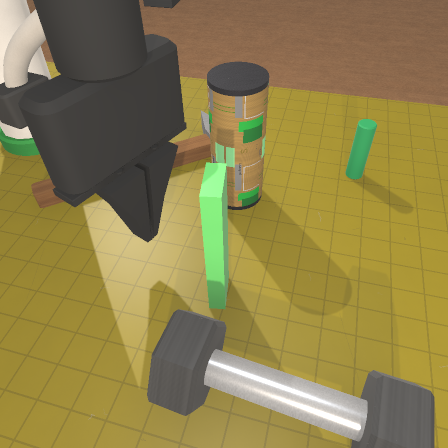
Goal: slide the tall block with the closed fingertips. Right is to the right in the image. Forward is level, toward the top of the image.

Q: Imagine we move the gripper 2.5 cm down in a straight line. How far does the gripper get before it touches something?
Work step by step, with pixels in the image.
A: Path of the gripper's tip: [145, 234] to [150, 253]
Height above the table: 3.5 cm to 1.1 cm
Nothing is in the way.
Answer: All the way
